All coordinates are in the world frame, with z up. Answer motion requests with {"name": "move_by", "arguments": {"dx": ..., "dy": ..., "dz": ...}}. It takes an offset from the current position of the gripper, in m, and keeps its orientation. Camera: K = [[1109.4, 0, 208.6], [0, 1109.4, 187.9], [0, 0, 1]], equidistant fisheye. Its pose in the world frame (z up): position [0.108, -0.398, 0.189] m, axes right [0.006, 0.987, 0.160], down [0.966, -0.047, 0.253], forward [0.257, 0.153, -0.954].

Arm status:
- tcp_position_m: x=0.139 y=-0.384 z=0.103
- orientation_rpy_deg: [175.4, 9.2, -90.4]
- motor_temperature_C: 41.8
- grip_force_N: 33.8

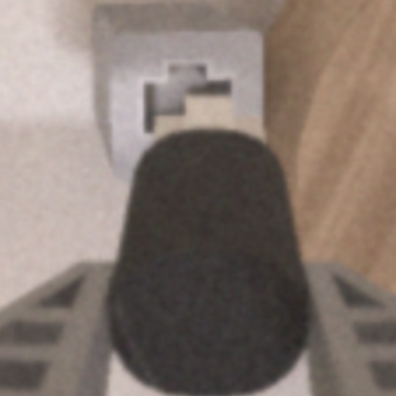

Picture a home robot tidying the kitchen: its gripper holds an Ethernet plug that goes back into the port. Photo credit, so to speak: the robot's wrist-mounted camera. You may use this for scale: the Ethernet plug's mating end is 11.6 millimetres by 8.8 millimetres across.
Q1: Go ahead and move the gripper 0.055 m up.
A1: {"name": "move_by", "arguments": {"dx": 0.000, "dy": 0.000, "dz": 0.055}}
